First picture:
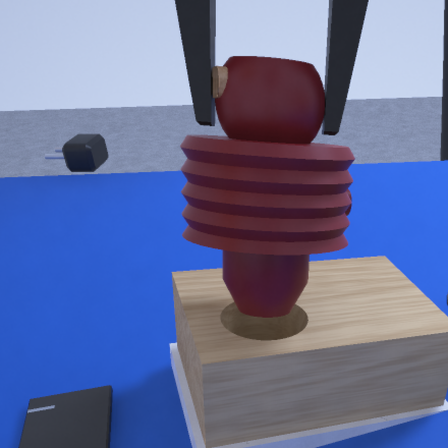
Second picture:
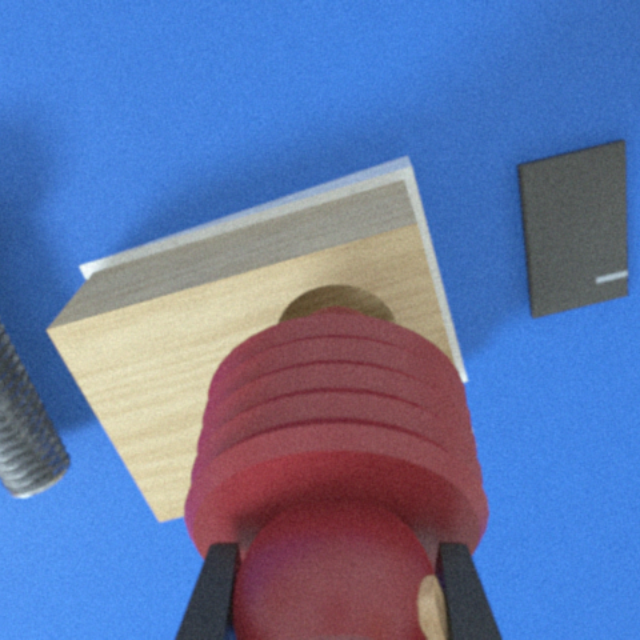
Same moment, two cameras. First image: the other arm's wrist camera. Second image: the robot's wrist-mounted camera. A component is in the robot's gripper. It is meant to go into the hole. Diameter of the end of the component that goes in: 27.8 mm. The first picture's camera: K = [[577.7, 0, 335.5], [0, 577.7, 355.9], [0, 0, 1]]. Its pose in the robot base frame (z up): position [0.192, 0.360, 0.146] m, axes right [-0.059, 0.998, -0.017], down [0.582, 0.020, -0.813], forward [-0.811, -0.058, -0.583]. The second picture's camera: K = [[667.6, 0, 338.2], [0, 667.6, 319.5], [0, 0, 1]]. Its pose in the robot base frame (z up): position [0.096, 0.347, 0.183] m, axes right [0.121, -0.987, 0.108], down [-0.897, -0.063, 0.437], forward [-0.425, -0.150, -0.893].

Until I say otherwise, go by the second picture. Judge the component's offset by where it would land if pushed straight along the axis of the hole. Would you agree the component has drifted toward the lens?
Yes

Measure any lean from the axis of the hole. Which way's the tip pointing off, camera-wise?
Toward the camera.

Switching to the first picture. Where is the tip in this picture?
(264, 309)

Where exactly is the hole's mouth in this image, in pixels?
(264, 317)

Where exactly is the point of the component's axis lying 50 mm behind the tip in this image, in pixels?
(269, 150)

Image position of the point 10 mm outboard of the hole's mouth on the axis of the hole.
(265, 291)

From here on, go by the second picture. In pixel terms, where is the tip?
(337, 335)

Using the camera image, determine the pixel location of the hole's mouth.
(337, 341)

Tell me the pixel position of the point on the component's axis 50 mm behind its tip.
(336, 526)

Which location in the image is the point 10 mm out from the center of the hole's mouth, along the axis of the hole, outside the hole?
(337, 363)

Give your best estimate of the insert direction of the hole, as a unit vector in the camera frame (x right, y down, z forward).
[0.00, -0.47, 0.88]

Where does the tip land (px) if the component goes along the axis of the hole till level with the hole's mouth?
(337, 323)

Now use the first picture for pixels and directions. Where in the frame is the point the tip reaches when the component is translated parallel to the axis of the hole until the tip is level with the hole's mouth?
(264, 324)

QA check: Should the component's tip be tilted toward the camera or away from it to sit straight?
The tip should be tilted 12° away from the camera.

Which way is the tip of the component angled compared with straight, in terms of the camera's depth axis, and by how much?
Toward the camera, 12°
